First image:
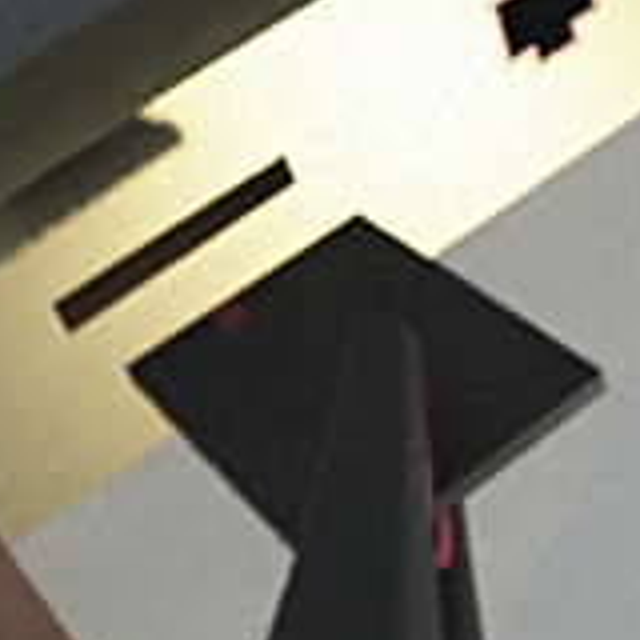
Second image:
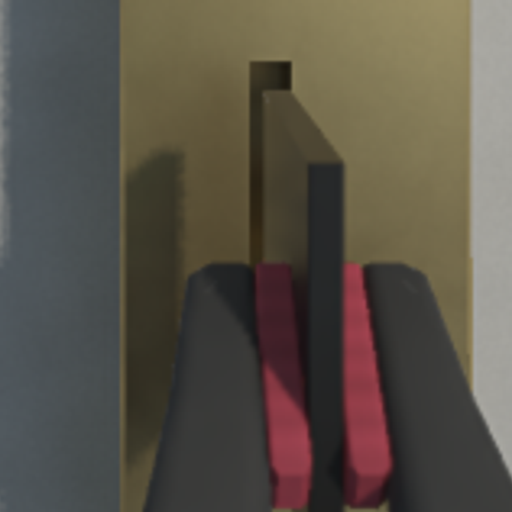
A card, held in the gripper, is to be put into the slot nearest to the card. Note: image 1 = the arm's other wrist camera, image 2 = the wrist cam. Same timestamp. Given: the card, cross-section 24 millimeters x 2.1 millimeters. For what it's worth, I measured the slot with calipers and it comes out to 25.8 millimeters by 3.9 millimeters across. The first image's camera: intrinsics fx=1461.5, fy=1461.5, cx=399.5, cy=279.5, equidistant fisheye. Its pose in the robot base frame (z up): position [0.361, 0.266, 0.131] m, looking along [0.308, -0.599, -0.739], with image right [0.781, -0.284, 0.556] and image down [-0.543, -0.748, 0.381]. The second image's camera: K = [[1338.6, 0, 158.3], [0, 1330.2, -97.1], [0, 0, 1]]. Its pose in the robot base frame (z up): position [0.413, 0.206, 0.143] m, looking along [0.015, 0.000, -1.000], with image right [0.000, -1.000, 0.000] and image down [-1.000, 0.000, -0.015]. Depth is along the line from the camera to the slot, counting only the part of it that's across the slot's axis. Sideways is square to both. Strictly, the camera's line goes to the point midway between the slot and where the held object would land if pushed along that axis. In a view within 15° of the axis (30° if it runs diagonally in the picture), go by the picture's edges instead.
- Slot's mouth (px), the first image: [178, 241]
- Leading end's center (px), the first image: [246, 294]
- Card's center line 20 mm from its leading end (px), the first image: [376, 402]
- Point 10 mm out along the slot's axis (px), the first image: [229, 284]
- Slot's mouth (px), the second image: [270, 202]
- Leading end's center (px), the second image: [277, 237]
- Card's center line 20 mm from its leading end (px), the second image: [303, 310]
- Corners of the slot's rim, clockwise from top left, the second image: [249, 61], [292, 61], [292, 344], [249, 344]
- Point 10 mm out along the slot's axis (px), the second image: [281, 227]
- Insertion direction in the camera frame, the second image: [0.00, 0.01, 1.00]
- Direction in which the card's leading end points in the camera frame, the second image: [0.00, 0.01, 1.00]
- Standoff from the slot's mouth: 1.3 cm
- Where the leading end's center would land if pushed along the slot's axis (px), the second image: [264, 202]
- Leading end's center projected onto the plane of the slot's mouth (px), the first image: [175, 236]
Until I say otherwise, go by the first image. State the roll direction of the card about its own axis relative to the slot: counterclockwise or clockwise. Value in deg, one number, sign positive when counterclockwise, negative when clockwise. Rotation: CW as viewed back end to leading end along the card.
0
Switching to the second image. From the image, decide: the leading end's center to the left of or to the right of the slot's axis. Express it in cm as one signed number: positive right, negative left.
-0.1
